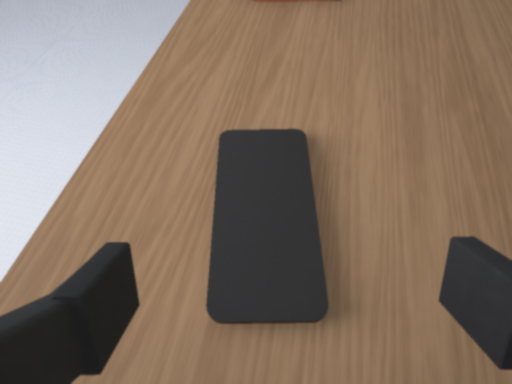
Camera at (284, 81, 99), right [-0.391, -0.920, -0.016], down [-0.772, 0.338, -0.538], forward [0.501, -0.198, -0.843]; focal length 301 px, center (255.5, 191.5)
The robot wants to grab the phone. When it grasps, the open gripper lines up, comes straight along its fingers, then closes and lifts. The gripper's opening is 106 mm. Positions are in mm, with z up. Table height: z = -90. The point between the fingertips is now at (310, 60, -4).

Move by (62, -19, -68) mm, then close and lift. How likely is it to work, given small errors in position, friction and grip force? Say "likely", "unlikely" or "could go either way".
could go either way
